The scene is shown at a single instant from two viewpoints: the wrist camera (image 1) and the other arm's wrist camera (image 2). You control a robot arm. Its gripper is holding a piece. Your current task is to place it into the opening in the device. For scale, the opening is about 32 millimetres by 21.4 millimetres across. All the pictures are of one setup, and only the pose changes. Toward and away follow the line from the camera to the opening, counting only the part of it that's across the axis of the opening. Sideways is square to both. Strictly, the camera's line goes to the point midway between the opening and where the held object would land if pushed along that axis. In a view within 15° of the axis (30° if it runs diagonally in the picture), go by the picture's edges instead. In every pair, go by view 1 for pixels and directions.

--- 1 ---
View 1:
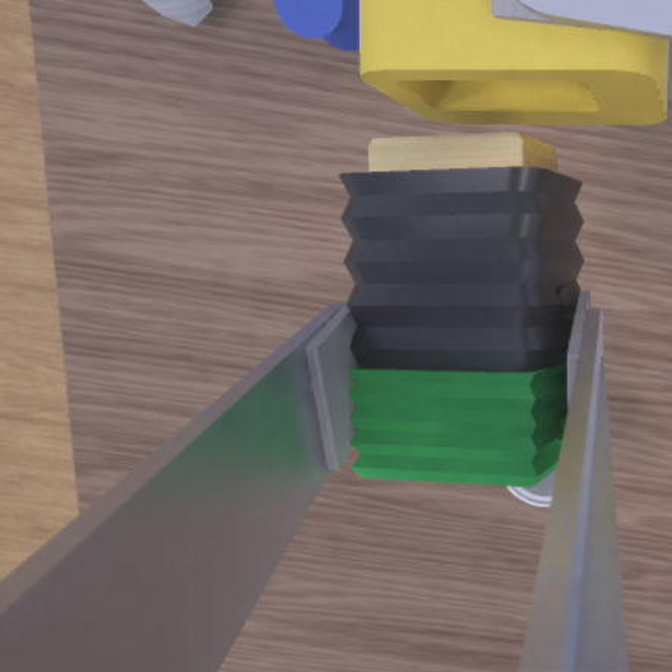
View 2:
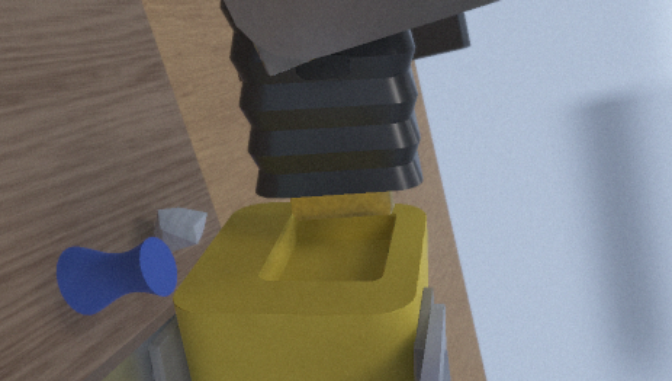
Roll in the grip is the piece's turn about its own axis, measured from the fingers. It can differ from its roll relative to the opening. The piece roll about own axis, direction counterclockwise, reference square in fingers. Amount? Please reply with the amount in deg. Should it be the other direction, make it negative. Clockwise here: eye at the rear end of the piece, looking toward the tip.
13
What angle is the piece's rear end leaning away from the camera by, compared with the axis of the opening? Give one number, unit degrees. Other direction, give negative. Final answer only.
1
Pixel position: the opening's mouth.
(504, 97)

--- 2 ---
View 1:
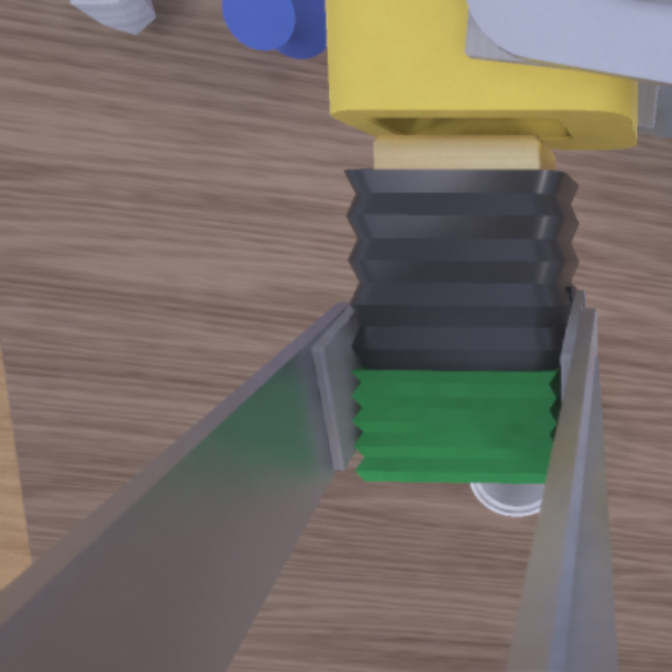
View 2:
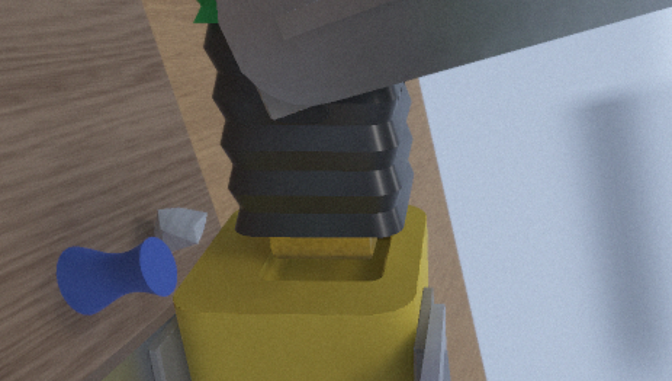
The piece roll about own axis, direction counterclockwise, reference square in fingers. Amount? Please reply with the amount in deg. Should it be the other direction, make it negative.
2
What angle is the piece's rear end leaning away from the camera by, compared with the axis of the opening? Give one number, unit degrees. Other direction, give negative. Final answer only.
0
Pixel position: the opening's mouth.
(476, 129)

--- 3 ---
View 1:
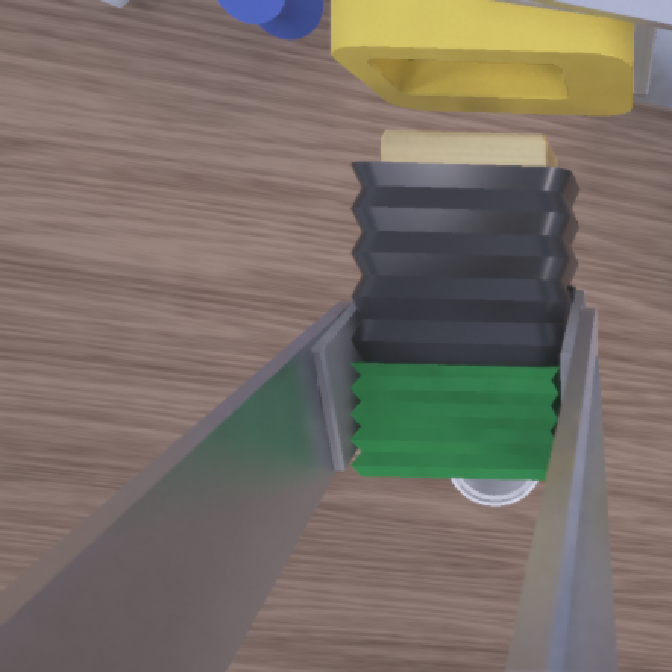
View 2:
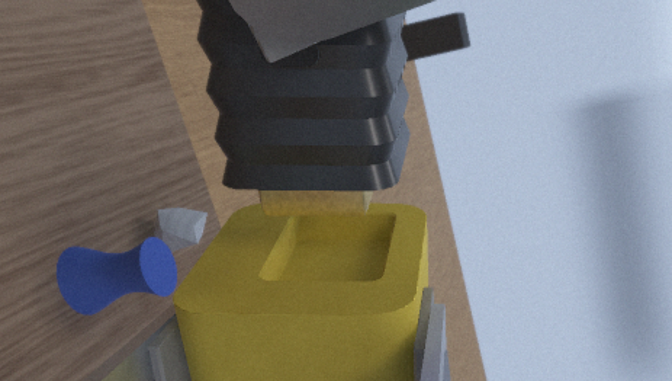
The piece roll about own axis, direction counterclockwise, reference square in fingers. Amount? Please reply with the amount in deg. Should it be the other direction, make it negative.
0
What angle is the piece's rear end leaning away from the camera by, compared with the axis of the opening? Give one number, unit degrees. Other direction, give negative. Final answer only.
0
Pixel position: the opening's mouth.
(475, 80)

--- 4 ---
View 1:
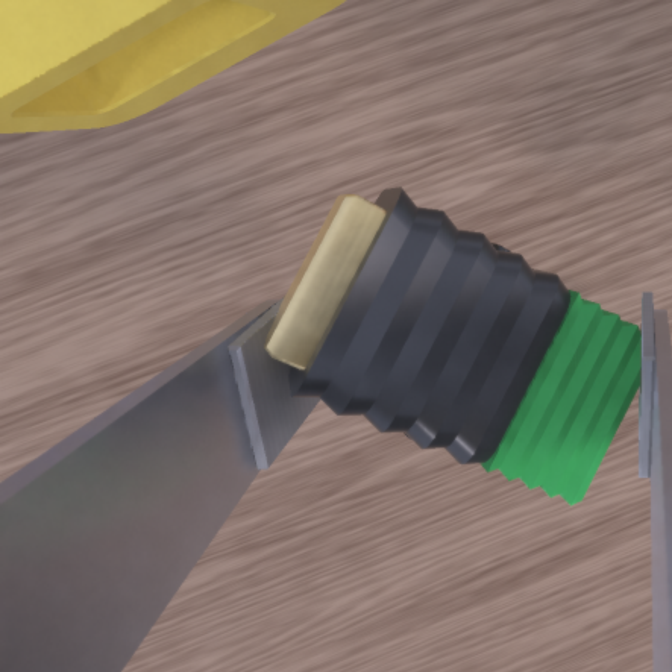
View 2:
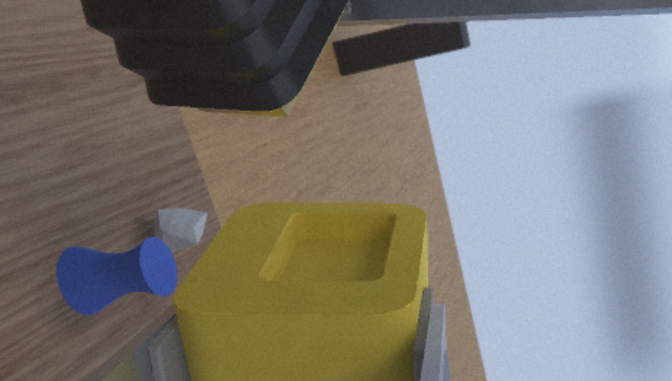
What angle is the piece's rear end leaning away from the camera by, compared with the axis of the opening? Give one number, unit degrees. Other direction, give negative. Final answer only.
3
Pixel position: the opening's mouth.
(152, 62)

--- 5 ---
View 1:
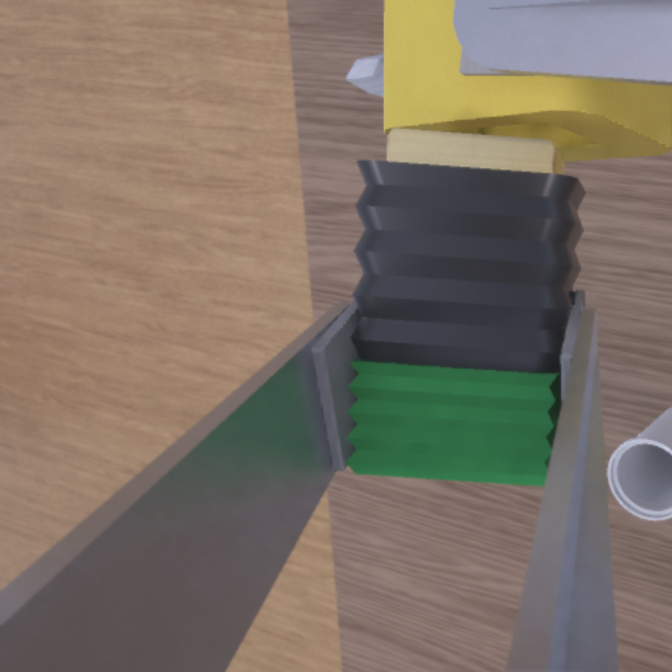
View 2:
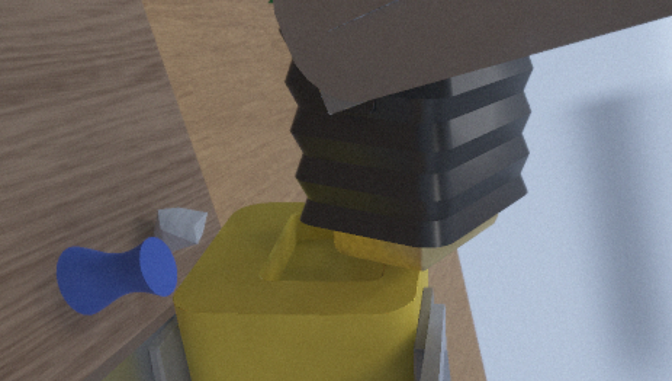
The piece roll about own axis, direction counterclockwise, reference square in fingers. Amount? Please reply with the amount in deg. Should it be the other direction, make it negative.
0
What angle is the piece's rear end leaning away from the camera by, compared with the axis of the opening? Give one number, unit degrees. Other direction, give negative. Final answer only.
2
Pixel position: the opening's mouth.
(509, 140)
